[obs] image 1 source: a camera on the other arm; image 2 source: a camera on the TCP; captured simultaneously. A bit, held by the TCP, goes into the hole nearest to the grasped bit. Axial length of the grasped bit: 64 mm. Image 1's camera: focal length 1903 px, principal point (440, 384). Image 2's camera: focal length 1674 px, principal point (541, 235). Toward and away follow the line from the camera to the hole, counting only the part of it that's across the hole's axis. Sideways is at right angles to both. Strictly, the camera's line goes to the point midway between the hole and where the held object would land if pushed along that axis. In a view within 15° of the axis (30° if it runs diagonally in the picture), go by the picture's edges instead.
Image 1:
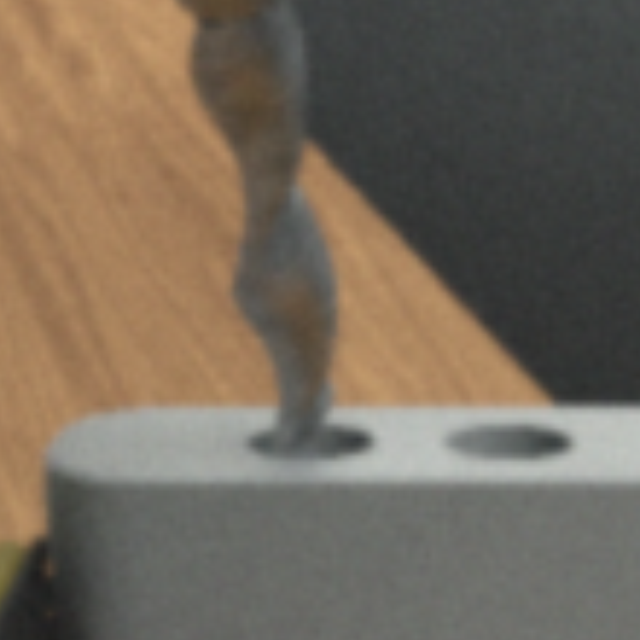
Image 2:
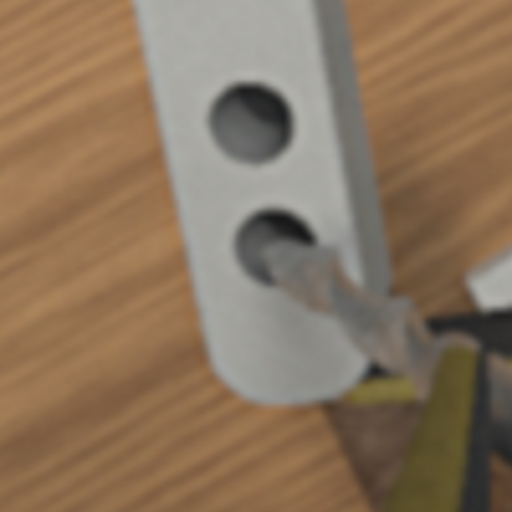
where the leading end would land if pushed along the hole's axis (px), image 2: (295, 247)
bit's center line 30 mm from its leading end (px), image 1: (247, 69)
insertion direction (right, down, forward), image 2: [0.01, -0.33, 0.94]

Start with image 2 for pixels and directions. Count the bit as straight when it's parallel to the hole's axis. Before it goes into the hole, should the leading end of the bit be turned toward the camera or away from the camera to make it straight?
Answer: toward

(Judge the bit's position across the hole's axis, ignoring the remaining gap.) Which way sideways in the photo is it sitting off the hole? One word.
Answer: right

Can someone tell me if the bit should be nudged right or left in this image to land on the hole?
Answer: It should be nudged left.
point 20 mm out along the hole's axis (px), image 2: (242, 317)
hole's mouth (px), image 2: (275, 248)
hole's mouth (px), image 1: (311, 441)
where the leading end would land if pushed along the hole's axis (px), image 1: (305, 450)
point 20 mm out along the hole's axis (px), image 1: (306, 164)

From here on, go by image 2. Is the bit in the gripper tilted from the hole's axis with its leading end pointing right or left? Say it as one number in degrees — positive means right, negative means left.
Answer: -27.9

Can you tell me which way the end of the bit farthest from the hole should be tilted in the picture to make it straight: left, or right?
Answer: Left
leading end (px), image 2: (291, 255)
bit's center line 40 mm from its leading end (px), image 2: (468, 386)
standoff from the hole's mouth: 2.5 mm
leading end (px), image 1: (304, 415)

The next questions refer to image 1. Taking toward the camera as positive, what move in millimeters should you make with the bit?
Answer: -2.1 mm

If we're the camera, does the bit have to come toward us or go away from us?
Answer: away from us

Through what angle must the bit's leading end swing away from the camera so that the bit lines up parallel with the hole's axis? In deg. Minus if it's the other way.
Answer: -31.2

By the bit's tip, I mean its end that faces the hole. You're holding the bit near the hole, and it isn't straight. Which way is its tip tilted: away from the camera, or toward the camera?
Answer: away
